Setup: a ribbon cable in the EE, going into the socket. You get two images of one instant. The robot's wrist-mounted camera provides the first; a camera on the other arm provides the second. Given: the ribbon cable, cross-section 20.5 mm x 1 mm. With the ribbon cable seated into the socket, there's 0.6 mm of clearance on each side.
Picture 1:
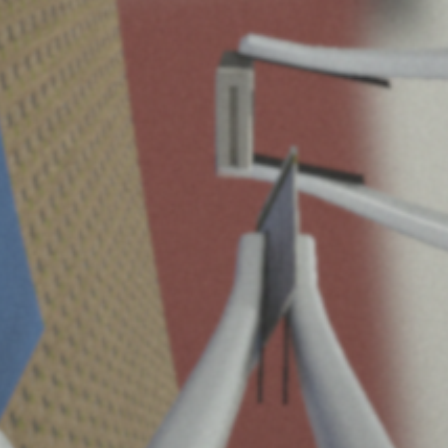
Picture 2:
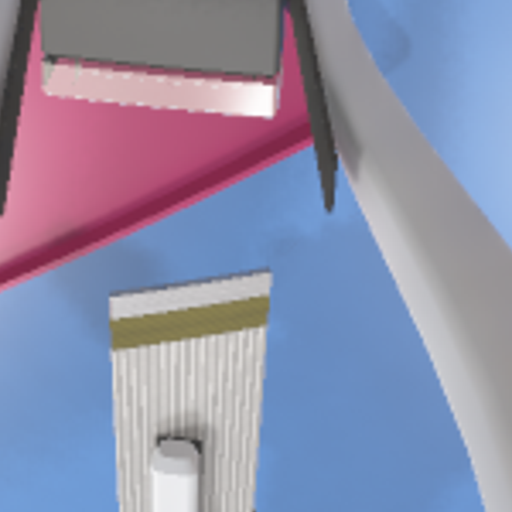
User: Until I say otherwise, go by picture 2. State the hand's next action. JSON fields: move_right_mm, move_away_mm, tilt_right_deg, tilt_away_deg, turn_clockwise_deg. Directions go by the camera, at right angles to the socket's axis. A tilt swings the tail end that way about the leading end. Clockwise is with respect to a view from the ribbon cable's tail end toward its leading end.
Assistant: {"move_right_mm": -3.4, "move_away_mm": 12.1, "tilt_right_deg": 0, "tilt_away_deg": 0, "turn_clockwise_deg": -23}
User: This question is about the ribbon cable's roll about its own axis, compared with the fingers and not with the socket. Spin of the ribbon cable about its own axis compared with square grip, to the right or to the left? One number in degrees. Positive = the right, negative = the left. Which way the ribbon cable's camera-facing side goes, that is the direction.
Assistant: 23
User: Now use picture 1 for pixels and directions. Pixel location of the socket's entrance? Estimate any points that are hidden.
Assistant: (232, 127)
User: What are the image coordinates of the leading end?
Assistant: (276, 184)
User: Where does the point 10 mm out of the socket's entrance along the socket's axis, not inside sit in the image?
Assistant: (230, 142)
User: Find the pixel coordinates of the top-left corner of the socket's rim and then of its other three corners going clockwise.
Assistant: (228, 86), (237, 86), (237, 166), (228, 166)
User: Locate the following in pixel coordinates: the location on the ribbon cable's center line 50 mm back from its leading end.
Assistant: (272, 309)
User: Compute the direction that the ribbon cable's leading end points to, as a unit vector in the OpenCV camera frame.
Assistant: [0.01, -0.29, 0.96]
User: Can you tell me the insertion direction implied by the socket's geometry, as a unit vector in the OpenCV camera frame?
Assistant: [0.01, -0.29, 0.96]
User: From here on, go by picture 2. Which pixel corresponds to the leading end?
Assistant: (190, 282)
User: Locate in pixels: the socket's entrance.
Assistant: (163, 88)
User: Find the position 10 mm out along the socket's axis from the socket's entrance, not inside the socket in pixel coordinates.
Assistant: (164, 151)
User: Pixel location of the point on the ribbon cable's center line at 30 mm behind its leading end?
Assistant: (188, 429)
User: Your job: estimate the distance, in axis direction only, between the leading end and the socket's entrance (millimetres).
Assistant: 21.9 mm
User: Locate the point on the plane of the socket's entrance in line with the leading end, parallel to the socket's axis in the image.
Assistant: (192, 147)
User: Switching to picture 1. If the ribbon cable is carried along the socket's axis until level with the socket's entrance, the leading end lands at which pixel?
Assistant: (277, 147)
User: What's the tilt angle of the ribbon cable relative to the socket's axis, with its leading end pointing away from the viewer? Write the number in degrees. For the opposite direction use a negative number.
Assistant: 0
